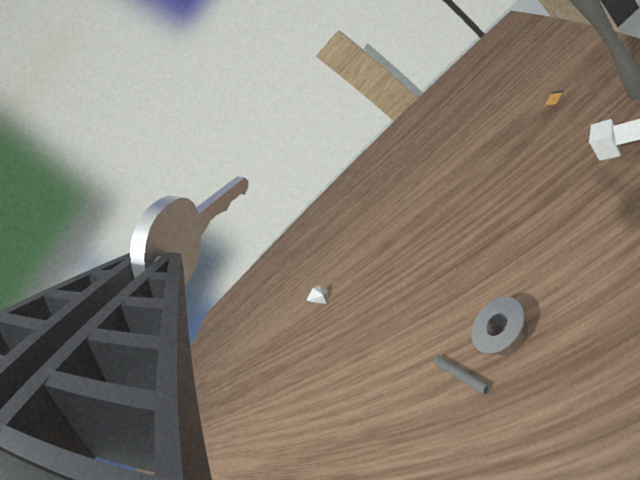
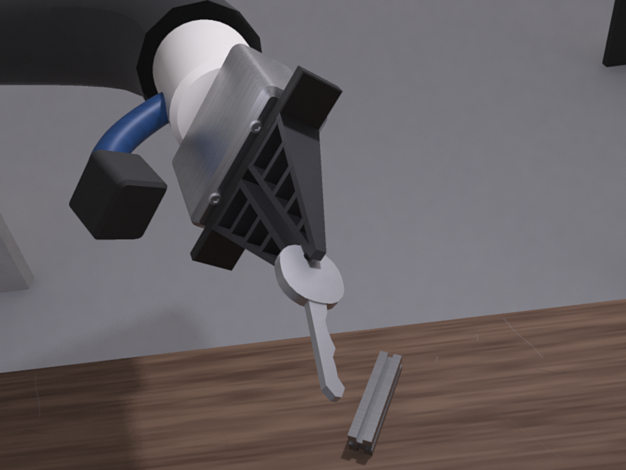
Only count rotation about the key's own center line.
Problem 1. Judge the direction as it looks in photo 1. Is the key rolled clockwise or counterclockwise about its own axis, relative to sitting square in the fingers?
clockwise
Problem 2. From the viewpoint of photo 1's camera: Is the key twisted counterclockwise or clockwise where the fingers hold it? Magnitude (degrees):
5° clockwise
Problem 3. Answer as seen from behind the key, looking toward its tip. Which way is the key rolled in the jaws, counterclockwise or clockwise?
clockwise
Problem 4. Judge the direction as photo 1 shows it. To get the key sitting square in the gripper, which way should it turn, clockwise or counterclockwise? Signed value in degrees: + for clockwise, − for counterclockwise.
-5
